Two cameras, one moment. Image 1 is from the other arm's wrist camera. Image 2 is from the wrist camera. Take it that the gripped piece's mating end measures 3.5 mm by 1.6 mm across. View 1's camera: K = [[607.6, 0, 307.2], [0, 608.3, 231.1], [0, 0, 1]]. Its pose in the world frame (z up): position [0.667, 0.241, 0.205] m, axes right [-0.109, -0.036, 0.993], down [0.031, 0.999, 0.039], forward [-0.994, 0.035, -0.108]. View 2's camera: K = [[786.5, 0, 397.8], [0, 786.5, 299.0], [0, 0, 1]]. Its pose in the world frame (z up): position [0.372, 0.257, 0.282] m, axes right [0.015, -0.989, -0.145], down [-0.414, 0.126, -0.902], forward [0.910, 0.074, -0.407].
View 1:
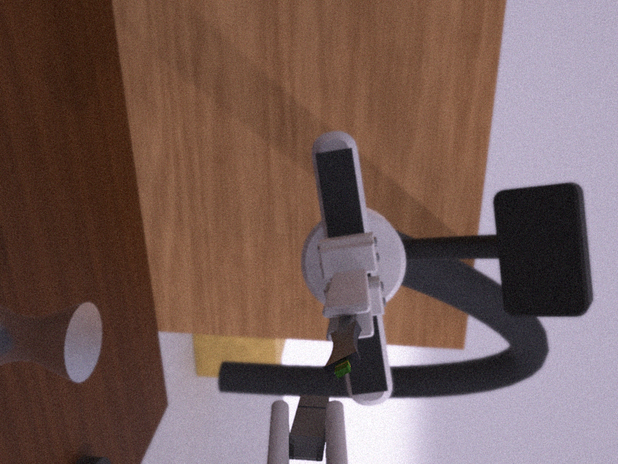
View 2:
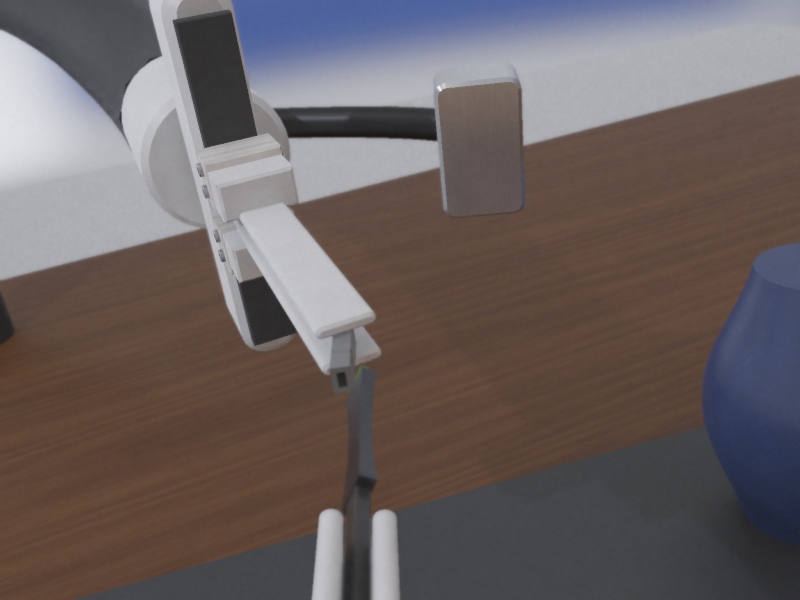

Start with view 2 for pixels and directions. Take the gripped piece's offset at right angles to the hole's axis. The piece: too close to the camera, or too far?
Too close

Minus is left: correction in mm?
-4.3 mm

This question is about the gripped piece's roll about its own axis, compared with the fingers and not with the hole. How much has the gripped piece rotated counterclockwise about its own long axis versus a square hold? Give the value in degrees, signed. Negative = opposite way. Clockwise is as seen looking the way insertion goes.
-19

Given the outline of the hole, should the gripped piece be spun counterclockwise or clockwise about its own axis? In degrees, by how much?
counterclockwise, 30 deg

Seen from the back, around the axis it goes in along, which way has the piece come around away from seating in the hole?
Clockwise

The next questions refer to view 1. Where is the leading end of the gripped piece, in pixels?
(342, 372)

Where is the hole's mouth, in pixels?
(314, 405)

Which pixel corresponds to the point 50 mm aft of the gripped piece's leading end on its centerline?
(346, 325)

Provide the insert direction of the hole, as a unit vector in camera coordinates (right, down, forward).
[-0.08, 0.07, -0.99]

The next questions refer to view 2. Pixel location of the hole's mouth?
(342, 379)

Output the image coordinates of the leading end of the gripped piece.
(361, 372)

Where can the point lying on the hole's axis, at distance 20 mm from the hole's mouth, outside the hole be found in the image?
(338, 430)

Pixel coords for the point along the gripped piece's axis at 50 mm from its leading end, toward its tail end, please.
(357, 533)

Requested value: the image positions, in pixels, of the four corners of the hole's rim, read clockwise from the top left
(335, 373), (345, 371), (348, 386), (339, 387)

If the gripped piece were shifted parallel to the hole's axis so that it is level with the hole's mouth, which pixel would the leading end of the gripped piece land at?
(362, 354)

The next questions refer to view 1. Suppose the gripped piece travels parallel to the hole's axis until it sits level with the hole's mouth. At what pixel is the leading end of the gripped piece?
(341, 383)

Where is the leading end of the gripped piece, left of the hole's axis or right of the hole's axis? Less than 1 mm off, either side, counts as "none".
right

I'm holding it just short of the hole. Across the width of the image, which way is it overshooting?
To the right.
